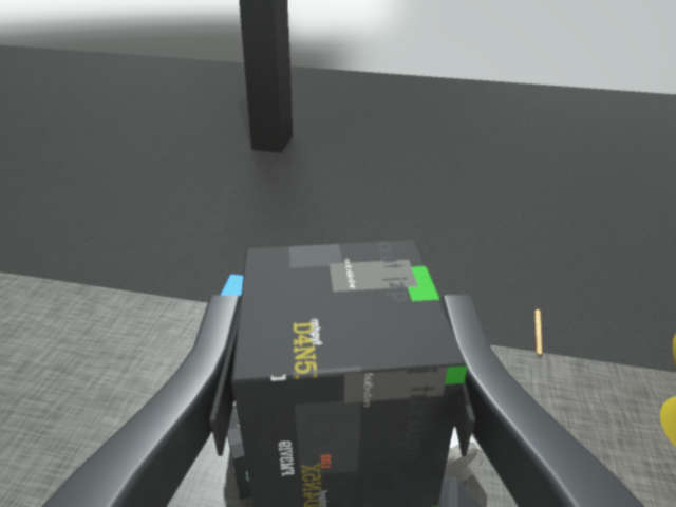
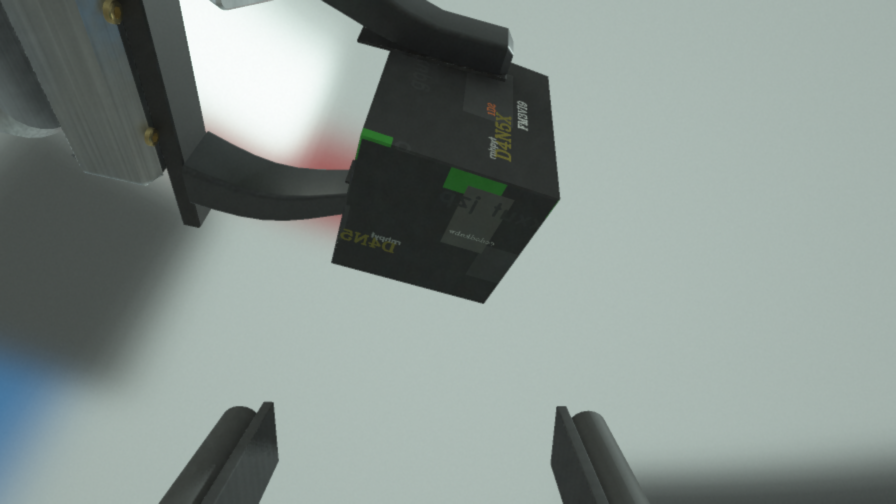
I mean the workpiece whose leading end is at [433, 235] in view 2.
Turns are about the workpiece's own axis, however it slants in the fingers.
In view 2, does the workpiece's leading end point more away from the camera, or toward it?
toward
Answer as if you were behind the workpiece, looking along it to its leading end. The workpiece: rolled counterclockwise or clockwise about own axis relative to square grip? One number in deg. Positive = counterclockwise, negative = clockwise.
5
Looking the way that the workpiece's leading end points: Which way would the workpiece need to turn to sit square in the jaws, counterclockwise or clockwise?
clockwise
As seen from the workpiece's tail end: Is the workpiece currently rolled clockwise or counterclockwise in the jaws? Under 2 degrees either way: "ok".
counterclockwise
